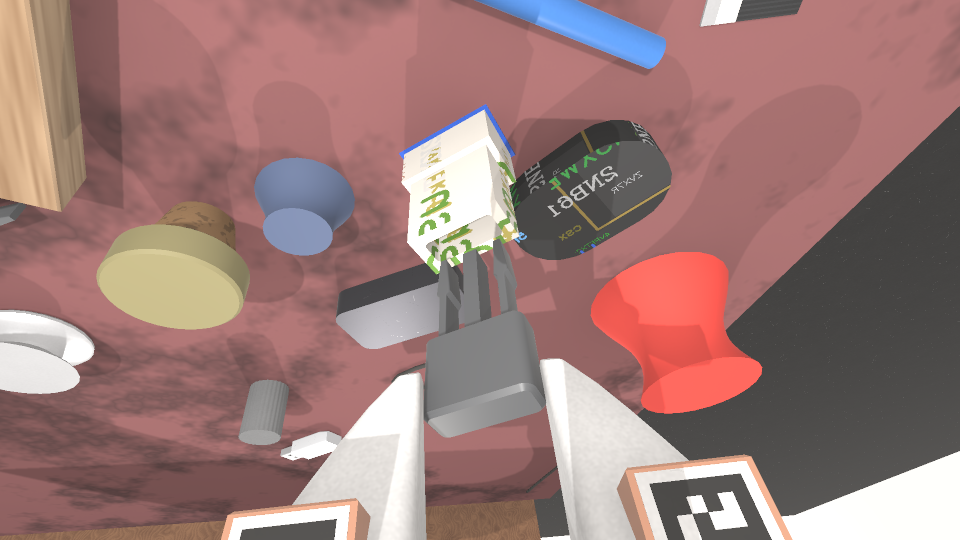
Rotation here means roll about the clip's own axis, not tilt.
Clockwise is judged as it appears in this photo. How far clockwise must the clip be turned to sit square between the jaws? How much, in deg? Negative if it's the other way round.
+22
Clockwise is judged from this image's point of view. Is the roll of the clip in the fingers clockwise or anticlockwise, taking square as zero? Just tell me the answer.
anticlockwise
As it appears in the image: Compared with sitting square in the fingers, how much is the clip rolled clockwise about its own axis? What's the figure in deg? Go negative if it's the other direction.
-22
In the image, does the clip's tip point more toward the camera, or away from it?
away
